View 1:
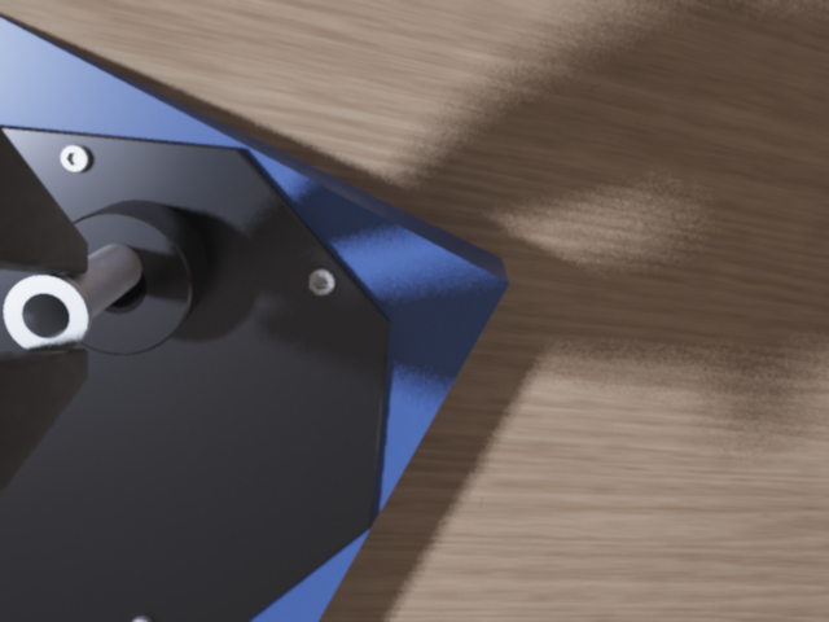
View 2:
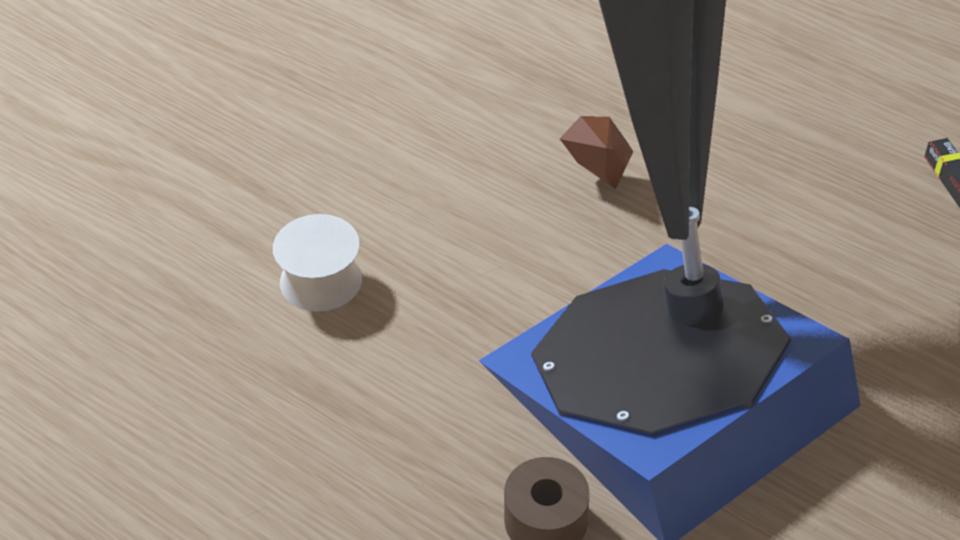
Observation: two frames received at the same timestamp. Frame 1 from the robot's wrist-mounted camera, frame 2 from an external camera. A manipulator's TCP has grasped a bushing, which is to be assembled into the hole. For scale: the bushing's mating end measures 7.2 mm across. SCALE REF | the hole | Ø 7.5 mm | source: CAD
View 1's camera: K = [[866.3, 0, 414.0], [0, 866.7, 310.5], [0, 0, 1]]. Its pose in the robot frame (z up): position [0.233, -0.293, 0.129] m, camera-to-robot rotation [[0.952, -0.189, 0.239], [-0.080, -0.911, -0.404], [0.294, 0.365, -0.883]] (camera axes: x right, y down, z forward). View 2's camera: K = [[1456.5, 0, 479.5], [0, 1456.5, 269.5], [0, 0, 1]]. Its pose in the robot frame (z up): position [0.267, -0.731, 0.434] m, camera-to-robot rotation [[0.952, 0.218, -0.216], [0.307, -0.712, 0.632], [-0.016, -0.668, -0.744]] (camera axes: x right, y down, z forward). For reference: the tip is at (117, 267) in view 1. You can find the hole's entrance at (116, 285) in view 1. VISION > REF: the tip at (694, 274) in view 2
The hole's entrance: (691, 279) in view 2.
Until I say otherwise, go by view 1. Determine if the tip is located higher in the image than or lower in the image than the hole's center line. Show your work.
Tip at (117, 267), hole at (116, 285)
Gap along the axis ≈ 0.2 mm
Pushed straight in, it lands at (117, 267)
Its miss has a component of 18.0 px toward the top of the picture
Scale that way ≈ 6.41 px/mm
Offset = 18.0 / 6.41 = 2.8 mm
Answer: higher

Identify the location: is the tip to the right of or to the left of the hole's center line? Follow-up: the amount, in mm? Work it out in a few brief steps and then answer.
Tip at (117, 267), hole at (116, 285)
Gap along the axis ≈ 0.2 mm
Pushed straight in, it lands at (117, 267)
Its miss has a component of 2.8 px right
Scale that way ≈ 6.62 px/mm
Offset = 2.8 / 6.62 = 0.4 mm
Answer: right, 0.4 mm
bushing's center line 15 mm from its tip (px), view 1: (85, 289)
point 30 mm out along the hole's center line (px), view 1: (44, 340)
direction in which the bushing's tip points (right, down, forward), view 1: [-0.04, -0.25, 0.97]
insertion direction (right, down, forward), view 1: [-0.04, -0.25, 0.97]
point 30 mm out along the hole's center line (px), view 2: (683, 217)
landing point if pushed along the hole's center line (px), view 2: (694, 275)

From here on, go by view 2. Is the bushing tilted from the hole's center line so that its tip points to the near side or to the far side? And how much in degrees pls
0°
